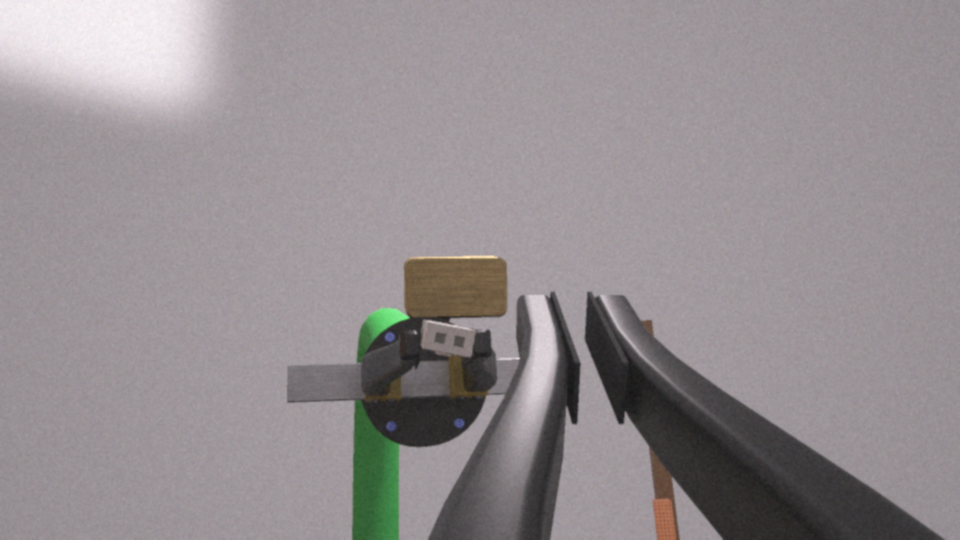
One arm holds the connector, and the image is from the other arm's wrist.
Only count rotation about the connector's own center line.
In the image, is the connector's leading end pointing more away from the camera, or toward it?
toward
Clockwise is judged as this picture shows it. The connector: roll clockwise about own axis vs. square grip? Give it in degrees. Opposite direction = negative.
+12
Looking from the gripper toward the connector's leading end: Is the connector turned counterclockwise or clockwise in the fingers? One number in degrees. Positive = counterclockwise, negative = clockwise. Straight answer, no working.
+12
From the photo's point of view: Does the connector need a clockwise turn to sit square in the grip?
no
